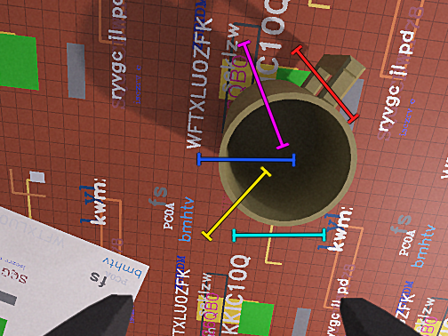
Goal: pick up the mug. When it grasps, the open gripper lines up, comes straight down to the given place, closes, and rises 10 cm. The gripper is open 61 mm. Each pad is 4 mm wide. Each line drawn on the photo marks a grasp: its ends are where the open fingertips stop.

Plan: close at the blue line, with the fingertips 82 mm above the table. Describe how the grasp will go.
It's held firmly, and lifts cleanly.
